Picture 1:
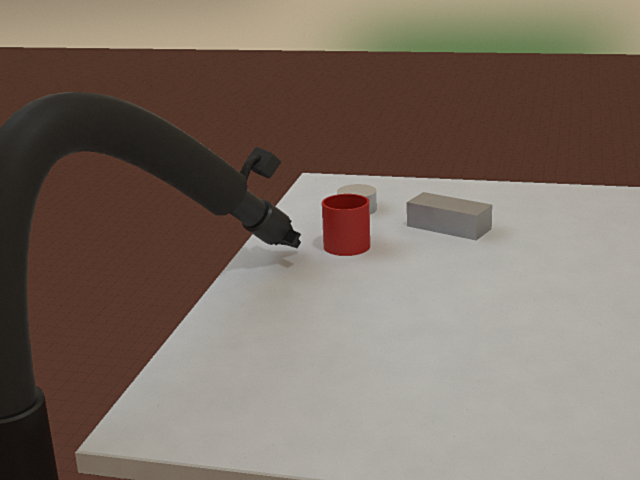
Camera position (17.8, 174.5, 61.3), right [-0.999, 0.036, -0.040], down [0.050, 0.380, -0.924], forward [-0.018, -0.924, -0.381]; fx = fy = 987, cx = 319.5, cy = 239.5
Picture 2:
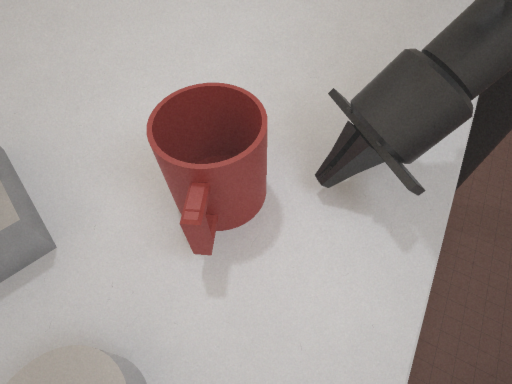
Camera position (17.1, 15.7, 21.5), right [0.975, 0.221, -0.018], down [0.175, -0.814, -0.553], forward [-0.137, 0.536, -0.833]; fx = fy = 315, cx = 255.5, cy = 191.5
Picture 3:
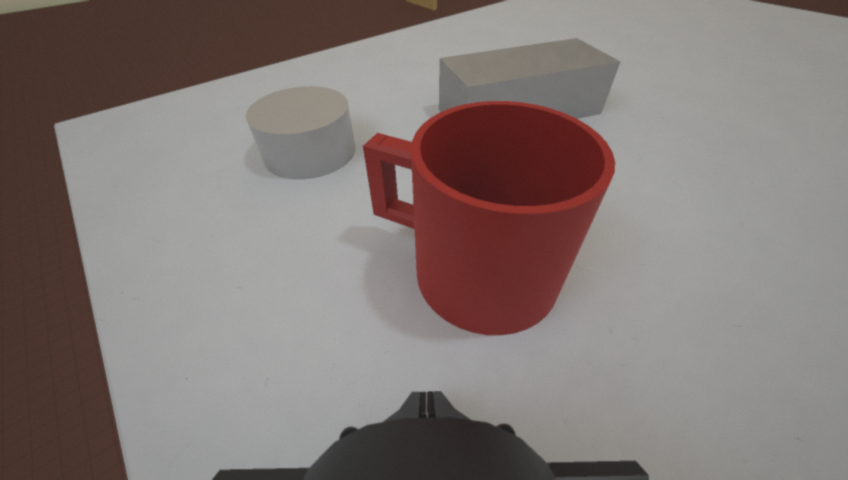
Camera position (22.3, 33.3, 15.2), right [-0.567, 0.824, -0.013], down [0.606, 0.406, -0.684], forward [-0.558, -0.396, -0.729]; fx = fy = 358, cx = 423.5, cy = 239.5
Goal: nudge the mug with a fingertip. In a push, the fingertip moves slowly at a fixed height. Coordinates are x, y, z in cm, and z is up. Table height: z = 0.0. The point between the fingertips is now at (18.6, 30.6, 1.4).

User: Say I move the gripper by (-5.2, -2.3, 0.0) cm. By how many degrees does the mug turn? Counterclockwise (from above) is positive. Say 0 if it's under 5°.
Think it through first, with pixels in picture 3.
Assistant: The push goes from (426, 405) to (448, 282).
In picture 3, it goes mostly up.
The center of mass is at (482, 225). Projected to the push's height, it's at (478, 250).
The push's line passes left of the center of mass.
Pushing up, left of the center of mass, turns it clockwise.
Answer: -6
